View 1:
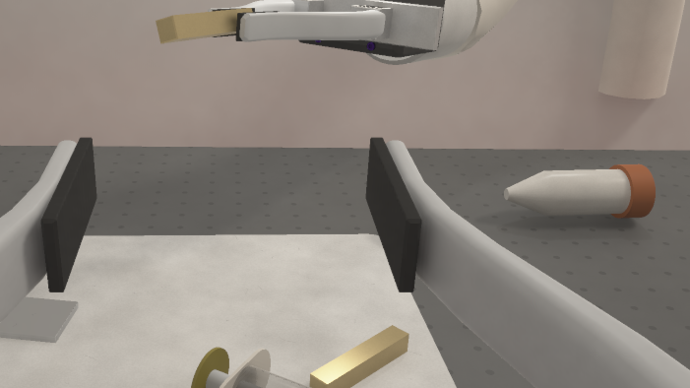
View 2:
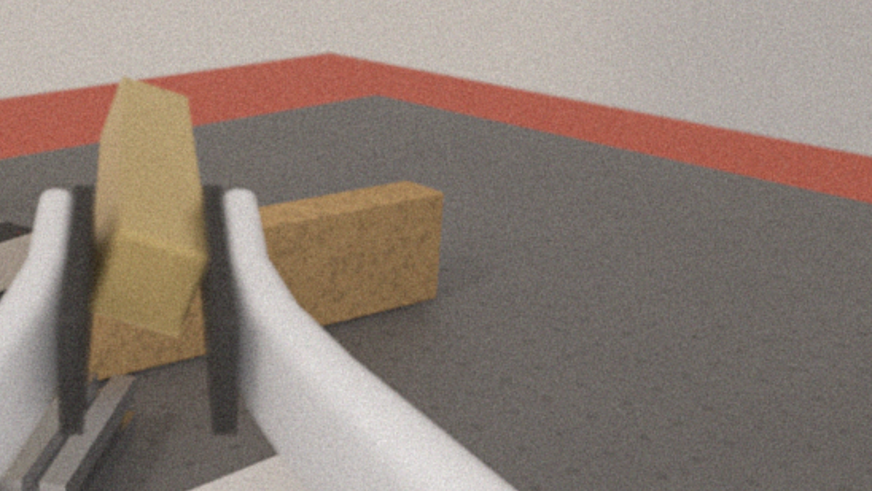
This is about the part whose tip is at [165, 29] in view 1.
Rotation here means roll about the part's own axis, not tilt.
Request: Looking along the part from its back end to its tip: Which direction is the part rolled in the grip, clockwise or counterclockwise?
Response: Clockwise
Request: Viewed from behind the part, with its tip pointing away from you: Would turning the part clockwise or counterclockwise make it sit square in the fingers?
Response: Counterclockwise
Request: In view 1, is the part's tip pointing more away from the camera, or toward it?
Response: Toward
